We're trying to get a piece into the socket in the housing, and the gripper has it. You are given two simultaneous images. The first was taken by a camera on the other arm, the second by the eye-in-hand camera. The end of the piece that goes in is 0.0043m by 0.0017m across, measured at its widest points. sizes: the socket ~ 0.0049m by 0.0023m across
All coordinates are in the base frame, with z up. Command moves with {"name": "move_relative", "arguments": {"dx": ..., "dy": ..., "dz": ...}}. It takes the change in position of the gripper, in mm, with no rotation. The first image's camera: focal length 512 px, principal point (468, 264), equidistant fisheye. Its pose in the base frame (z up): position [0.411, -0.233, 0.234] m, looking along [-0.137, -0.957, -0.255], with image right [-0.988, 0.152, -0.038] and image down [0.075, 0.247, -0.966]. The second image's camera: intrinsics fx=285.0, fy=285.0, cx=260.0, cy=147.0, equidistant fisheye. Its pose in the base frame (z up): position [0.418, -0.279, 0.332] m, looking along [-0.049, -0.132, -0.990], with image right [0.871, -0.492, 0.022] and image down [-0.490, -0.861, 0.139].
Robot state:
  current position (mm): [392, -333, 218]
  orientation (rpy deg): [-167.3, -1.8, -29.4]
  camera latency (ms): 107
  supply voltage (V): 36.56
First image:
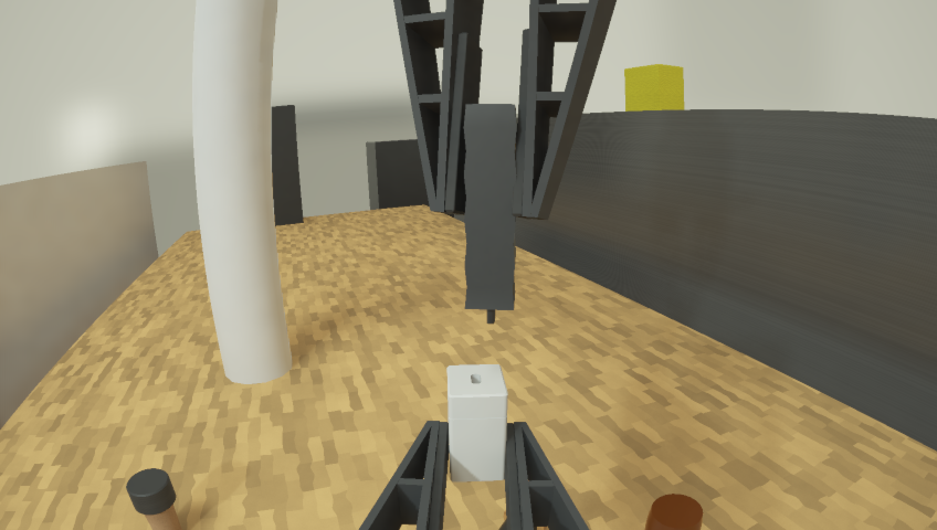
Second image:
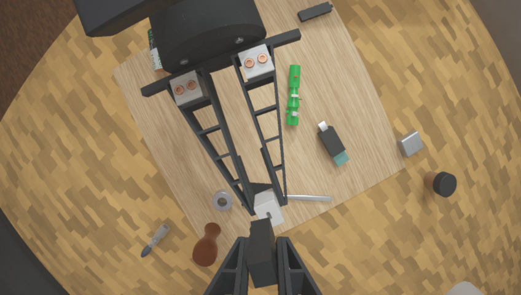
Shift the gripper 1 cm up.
{"name": "move_relative", "arguments": {"dx": 0, "dy": 0, "dz": 10}}
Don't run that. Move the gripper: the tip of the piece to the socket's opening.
{"name": "move_relative", "arguments": {"dx": 3, "dy": -2, "dz": -15}}
